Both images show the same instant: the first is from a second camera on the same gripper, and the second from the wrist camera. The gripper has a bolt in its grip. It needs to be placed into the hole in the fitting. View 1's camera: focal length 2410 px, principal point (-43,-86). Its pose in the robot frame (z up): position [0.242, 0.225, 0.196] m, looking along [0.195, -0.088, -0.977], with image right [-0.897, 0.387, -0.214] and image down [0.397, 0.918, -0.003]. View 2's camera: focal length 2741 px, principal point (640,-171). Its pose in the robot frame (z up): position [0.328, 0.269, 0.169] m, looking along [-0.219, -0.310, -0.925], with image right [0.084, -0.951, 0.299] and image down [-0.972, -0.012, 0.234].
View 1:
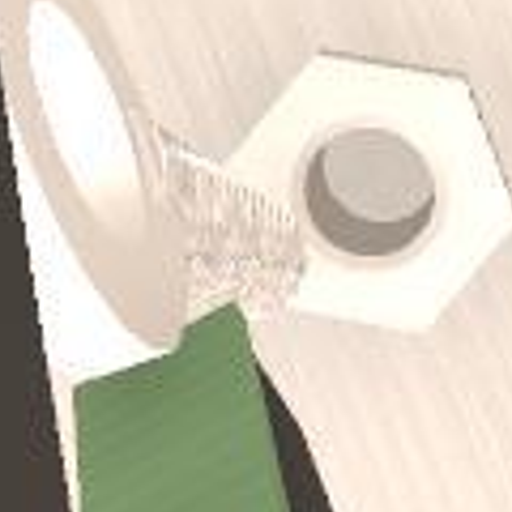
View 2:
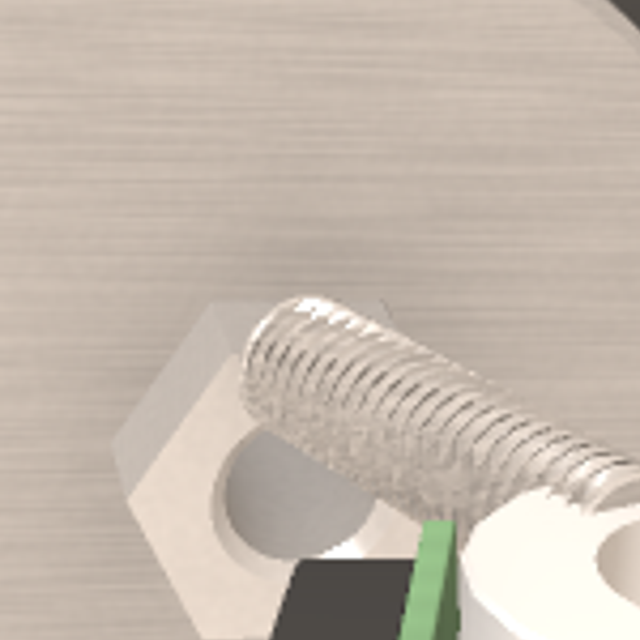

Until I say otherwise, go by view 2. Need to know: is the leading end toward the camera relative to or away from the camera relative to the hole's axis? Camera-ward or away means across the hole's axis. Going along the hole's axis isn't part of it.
Toward
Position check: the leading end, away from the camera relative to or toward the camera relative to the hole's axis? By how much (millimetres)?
8.6 mm toward
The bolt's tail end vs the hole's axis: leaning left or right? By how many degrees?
21° right
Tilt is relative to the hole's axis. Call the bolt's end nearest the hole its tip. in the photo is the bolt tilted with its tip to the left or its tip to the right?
left
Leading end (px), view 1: (254,261)
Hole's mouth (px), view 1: (368,193)
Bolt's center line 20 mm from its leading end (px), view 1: (156,203)
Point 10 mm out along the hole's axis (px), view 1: (361,210)
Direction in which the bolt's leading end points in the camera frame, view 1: [0.40, 0.30, 0.86]
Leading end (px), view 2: (297,361)
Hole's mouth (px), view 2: (305,496)
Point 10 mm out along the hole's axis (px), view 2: (341,583)
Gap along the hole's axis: 1.5 mm
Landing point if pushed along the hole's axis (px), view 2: (292,350)
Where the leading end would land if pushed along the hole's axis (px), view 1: (256,258)
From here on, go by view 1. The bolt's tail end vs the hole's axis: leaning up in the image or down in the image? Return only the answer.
Up
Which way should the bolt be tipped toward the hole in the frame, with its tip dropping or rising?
rising
